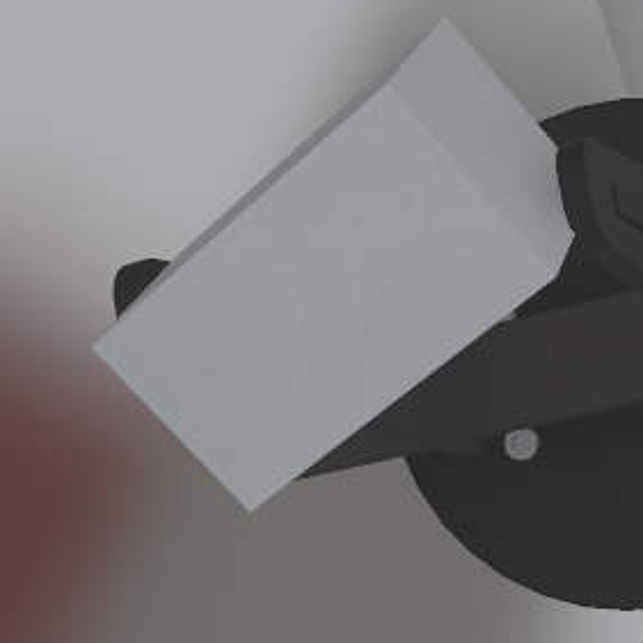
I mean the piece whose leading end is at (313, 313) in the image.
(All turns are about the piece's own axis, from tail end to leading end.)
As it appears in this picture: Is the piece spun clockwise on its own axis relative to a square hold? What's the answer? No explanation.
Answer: no
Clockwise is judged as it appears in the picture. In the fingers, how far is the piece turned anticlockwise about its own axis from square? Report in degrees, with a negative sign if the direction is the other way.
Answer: 23.3
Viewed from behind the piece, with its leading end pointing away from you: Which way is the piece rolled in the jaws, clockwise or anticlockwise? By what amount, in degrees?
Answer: clockwise, 23.3 degrees
